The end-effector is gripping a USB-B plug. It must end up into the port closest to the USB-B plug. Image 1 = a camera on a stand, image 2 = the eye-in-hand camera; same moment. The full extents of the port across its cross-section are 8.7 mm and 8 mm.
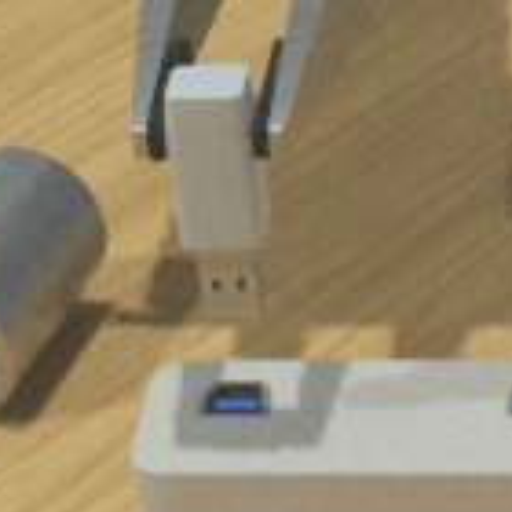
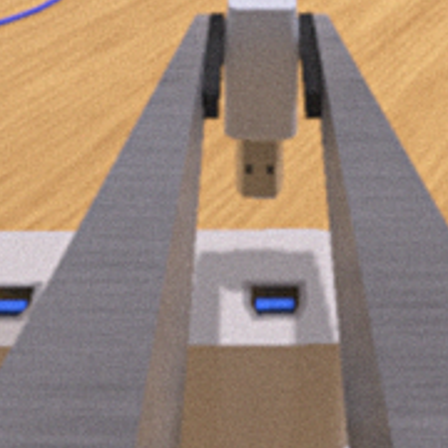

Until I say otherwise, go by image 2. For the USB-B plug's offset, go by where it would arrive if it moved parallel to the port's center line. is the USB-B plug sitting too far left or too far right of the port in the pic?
too far left
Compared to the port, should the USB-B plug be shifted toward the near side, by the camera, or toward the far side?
Toward the near side, 5.9 mm.
